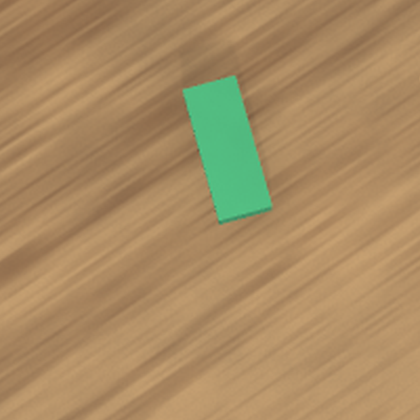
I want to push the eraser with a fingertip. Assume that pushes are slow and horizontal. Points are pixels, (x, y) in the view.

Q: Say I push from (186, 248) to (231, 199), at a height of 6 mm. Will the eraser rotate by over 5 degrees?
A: Yes.
